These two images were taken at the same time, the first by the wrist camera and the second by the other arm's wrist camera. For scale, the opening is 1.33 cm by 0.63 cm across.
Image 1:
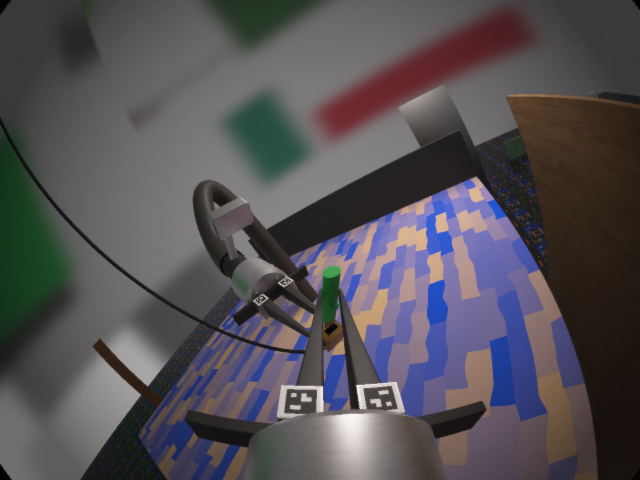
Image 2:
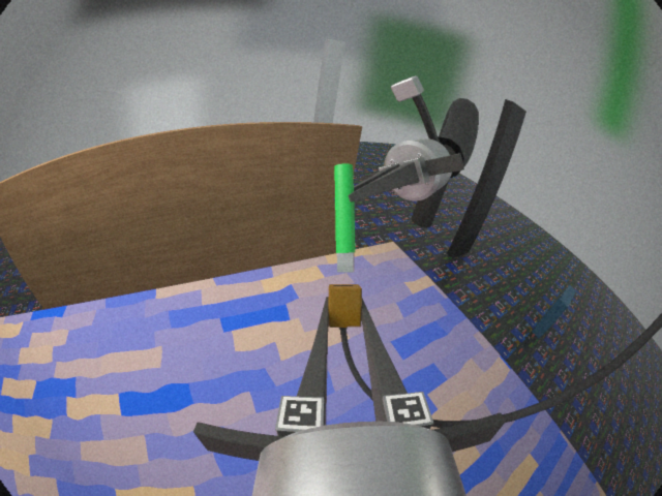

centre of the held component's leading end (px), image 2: (345, 272)
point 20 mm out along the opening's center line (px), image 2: (343, 258)
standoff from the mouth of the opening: 10.0 mm
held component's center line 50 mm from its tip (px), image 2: (344, 202)
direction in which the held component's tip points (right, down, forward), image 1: [-0.01, 0.73, 0.68]
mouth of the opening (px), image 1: (331, 329)
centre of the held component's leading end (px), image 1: (328, 324)
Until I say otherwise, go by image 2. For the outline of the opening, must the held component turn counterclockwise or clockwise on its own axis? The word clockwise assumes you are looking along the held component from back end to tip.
counterclockwise
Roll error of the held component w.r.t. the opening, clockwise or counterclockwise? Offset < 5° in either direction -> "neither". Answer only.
clockwise
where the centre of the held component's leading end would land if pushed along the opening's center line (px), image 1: (328, 328)
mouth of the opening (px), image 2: (343, 285)
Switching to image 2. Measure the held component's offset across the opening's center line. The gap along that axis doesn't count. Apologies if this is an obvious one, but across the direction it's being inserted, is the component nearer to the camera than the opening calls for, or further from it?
nearer
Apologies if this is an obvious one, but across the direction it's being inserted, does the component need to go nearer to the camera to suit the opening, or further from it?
further
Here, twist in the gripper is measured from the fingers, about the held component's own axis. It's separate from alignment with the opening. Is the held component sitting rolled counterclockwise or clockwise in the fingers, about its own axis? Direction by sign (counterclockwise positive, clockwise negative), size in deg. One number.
31
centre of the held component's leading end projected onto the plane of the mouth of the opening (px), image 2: (345, 286)
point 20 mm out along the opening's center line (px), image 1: (331, 319)
